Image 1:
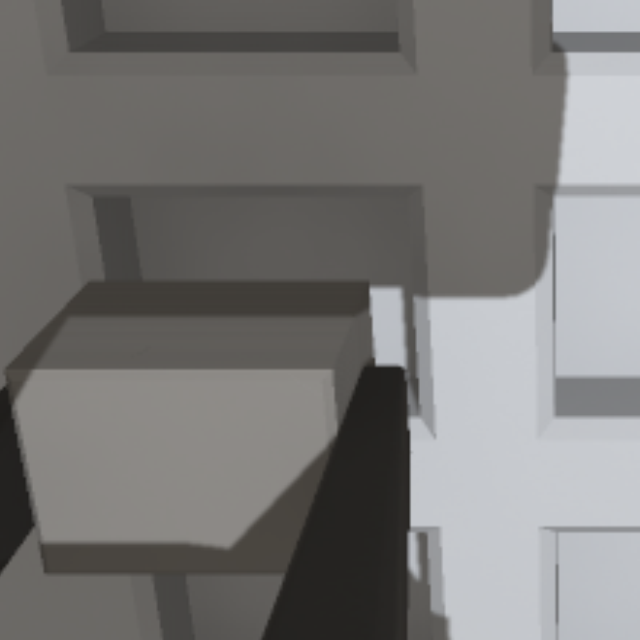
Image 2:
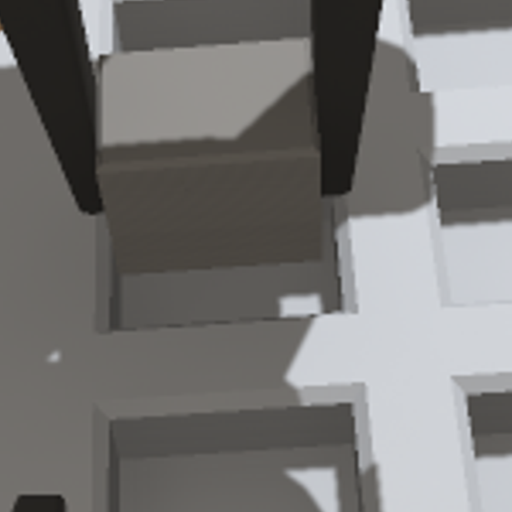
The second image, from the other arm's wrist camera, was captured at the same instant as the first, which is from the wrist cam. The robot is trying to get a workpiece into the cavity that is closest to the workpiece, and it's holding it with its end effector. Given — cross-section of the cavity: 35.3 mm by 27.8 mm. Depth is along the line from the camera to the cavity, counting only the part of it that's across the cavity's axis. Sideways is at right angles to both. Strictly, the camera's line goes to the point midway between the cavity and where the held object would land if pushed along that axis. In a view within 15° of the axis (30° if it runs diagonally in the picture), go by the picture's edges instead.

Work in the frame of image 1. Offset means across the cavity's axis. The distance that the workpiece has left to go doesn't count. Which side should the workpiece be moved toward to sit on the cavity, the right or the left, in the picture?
left
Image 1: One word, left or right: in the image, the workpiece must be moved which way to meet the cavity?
left
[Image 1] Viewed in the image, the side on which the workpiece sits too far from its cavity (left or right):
Right
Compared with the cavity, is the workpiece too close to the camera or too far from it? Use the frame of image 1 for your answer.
Too far
